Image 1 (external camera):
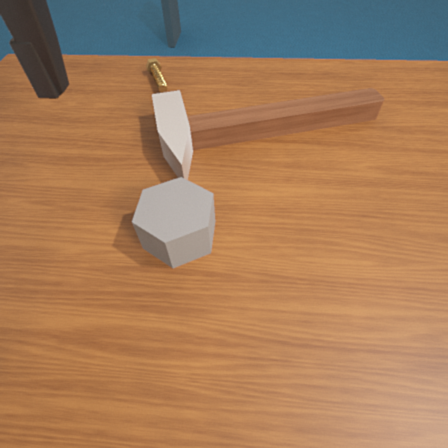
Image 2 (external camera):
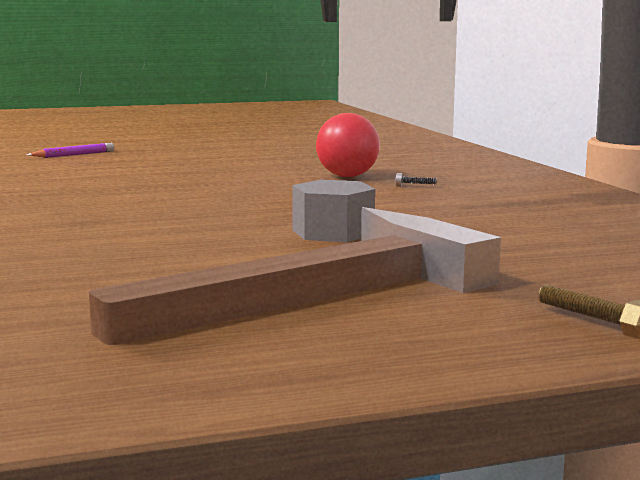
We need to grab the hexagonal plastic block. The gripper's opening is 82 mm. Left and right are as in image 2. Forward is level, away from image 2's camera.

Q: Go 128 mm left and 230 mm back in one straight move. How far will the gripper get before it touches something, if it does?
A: All the way
